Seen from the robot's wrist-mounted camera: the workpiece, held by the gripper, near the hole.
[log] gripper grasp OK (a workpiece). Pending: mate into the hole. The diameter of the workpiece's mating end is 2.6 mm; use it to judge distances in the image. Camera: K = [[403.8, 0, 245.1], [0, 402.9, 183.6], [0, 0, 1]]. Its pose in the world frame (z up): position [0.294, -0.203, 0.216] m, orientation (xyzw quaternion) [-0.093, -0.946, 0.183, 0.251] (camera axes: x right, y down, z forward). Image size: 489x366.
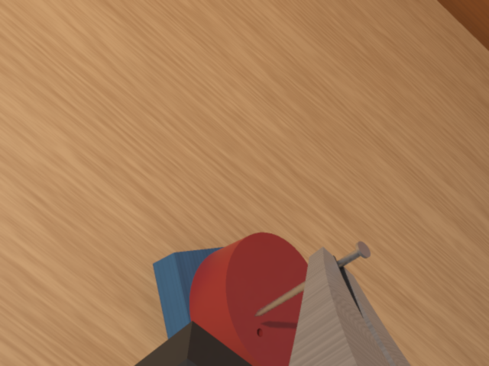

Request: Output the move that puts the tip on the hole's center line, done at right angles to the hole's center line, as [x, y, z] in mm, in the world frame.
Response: [-7.5, 7.0, -2.2]
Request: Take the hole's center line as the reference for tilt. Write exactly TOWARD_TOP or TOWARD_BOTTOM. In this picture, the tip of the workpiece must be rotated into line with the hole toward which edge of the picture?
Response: TOWARD_TOP
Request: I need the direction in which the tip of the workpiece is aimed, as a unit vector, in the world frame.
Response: [0.24, 0.18, -0.95]
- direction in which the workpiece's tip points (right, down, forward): [-0.58, 0.56, 0.59]
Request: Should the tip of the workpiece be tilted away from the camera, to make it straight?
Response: No
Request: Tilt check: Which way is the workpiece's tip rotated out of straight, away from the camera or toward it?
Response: The tip is rotated 3° away from the camera.
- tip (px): (254, 316)
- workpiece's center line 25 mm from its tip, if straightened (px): (300, 303)
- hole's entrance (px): (259, 332)
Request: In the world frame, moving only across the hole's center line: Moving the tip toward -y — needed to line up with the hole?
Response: no
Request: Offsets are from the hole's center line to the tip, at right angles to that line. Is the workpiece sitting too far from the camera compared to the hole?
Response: No
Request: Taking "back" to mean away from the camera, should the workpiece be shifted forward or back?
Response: back
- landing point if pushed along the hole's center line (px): (242, 319)
